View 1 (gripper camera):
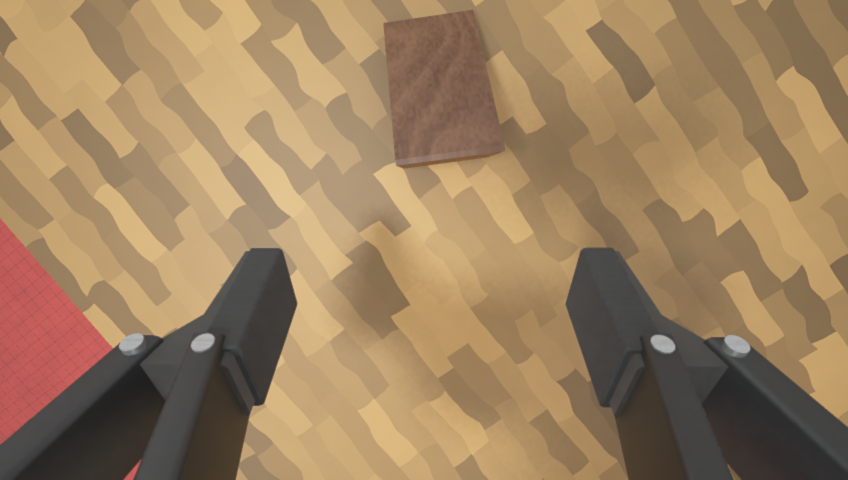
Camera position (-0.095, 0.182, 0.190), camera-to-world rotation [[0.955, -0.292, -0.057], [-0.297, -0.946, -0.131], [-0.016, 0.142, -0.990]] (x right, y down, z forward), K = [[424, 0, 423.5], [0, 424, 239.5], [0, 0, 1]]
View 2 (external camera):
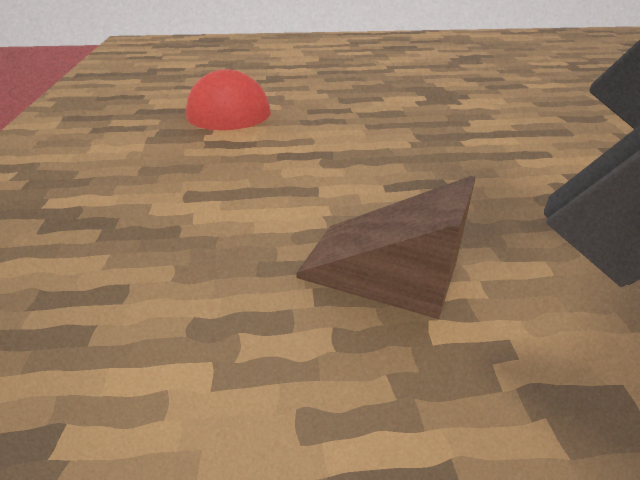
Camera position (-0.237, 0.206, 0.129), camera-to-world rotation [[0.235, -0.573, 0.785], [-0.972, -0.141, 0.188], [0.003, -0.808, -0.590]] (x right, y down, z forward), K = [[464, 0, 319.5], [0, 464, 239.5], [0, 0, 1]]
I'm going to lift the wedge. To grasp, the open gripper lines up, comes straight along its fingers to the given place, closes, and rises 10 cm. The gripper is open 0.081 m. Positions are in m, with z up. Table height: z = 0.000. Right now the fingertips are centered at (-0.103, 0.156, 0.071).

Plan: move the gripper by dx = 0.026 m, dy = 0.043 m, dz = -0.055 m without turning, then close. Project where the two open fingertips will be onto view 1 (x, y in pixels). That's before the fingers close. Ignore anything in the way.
(360, 127) and (563, 126)

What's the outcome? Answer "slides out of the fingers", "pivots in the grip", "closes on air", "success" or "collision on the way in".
success

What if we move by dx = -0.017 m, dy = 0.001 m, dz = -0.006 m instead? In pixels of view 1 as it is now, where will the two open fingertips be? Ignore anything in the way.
(243, 285) and (508, 285)

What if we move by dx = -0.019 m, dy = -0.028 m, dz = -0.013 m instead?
(280, 364) and (525, 365)

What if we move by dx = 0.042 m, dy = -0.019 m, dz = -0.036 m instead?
(445, 271) and (663, 271)

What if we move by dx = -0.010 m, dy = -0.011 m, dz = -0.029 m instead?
(301, 294) and (525, 294)

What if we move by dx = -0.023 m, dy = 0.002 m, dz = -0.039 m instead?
(266, 265) and (478, 265)

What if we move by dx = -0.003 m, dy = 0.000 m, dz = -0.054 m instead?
(328, 249) and (522, 249)

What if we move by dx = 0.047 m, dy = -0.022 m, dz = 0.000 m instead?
(468, 302) and (750, 302)
